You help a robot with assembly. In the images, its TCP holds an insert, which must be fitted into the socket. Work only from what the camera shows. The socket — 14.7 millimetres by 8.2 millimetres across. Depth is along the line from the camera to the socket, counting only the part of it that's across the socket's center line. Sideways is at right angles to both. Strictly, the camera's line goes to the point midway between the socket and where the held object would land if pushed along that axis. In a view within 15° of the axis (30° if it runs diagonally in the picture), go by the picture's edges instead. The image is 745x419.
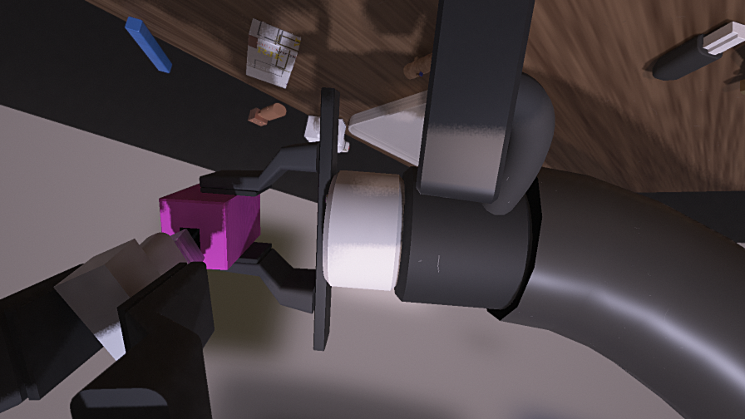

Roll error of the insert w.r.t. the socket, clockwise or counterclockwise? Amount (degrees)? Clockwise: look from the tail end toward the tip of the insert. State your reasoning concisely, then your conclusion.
Across its tip, its midline runs from [177, 233] to [195, 260]
Matched to the socket, that would run from [185, 231] to [187, 262]
So it's rolled about 26° counterclockwise
Answer: counterclockwise, 26°
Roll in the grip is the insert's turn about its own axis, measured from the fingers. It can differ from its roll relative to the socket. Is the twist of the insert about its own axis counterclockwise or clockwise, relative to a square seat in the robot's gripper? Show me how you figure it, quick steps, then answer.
Across its tip, its midline runs from [177, 233] to [195, 260]
Square in the fingers, that would run from [184, 231] to [189, 262]
So it's rolled about 21° counterclockwise
Answer: counterclockwise
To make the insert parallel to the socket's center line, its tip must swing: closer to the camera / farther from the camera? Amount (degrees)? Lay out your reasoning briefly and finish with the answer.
Tip at [186, 247]
20 mm back along its center line: [173, 266]
If it were straight, that would be at [158, 266]
The difference has a component of 9.6 px closer to the camera
At about 2.57 px/mm, that's 9.6 / 2.57 = 3.7 mm
Its tail end leans asin(3.7 / 20) = 11° that way, so its tip points farther from the camera
Answer: closer, 11°
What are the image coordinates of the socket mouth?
[190, 244]
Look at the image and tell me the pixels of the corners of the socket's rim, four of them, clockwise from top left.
[179, 227], [199, 228], [201, 261], [181, 260]
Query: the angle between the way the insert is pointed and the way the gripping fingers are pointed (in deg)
14°
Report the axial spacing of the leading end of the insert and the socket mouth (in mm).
3.0 mm
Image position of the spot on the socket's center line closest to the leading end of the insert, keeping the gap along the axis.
[186, 246]
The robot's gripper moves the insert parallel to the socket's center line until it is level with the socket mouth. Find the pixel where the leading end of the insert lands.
[190, 244]
